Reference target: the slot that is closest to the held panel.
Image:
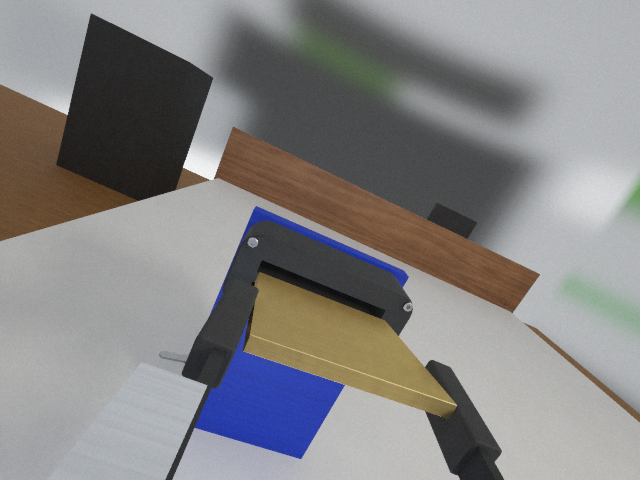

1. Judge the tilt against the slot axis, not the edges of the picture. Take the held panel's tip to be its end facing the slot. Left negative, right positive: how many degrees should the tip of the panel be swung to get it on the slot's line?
6.6°
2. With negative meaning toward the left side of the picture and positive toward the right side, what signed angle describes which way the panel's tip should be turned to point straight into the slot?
+6.6°
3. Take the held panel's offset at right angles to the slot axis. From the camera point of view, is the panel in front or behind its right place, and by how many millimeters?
Behind, 1.3 mm
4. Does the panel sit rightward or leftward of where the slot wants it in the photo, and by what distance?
Leftward, 0.9 mm
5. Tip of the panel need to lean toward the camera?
Yes
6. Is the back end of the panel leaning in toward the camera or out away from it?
toward
